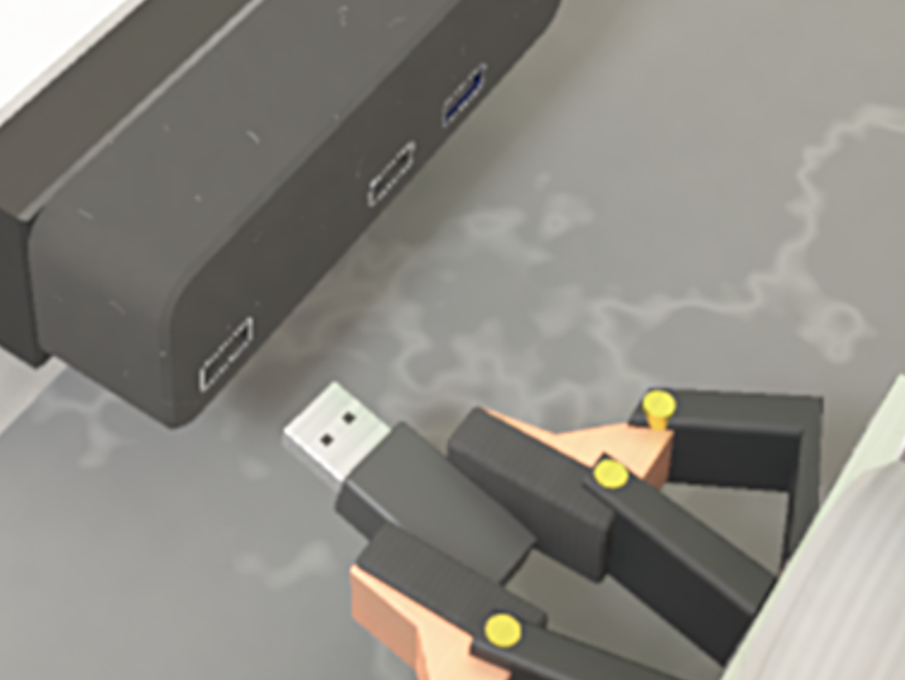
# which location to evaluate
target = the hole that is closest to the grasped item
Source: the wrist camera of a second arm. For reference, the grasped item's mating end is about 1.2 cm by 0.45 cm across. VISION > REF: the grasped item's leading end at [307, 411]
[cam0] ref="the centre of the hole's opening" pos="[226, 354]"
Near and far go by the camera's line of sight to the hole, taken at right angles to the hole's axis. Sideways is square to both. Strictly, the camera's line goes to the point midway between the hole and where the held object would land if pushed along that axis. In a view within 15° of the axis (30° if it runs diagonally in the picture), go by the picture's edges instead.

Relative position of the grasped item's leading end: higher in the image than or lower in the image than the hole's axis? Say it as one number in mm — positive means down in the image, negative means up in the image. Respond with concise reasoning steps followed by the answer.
Tip at [307, 411], hole at [226, 354]
Gap along the axis ≈ 16.6 mm
Pushed straight in, it lands at [221, 360]
Its miss has a component of 7.7 px down in the image
Scale that way ≈ 6.48 px/mm
Offset = 7.7 / 6.48 = 1.2 mm
=> 1.2
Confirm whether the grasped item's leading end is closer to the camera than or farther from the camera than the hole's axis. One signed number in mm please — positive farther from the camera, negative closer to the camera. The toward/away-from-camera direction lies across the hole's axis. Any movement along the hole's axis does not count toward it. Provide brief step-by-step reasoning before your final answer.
Tip at [307, 411], hole at [226, 354]
Gap along the axis ≈ 16.6 mm
Pushed straight in, it lands at [221, 360]
Its miss has a component of 1.9 px closer to the camera
Scale that way ≈ 2.42 px/mm
Offset = 1.9 / 2.42 = 0.8 mm
=> -0.8
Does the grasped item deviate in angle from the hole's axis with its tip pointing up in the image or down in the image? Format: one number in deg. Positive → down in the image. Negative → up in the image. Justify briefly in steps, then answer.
Tip at [307, 411]
30 mm back along its center line: [459, 544]
If it were straight, that would be at [475, 512]
The difference has a component of 35.7 px down in the image
At about 6.97 px/mm, that's 35.7 / 6.97 = 5.1 mm
Its back end leans asin(5.1 / 30) = 10° that way, so its tip points up in the image
=> -10
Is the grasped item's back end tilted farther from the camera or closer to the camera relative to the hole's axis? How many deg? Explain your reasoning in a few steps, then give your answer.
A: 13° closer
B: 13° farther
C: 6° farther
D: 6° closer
If it were straight, the grasped item would be seen about 71° from end-on
It's seen about 77° from end-on
Its back end leans 77 - 71 = 6° farther from the camera, so its tip points closer to the camera
=> C
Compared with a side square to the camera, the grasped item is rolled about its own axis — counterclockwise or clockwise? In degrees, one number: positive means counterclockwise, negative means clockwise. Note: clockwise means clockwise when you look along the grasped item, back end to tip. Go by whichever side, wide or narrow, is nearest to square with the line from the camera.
-28
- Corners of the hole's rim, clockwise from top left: [249, 319], [249, 338], [203, 389], [202, 370]
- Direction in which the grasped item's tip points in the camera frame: [-0.73, -0.55, 0.40]
